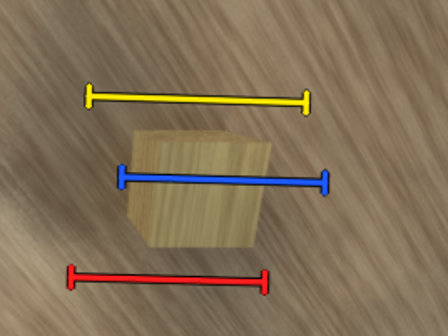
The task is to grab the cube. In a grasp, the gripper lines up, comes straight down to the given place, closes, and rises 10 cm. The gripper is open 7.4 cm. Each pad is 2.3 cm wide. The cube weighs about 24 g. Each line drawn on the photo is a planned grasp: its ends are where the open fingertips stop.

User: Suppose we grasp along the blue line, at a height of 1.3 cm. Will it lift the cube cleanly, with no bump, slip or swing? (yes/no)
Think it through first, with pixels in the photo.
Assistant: Open fingertips: (121, 177) and (324, 182)
Way in: clear.
The fingers overlap it by 2.1 cm from their tips.
Width at the pads: 3.3 cm
Once gripped, the pads press on it head-on.
Weight: about 24 g
Center of mass: (189, 184), 0.1 cm horizontally from the middle of where it's gripped
The pads can hold that.
Answer: yes
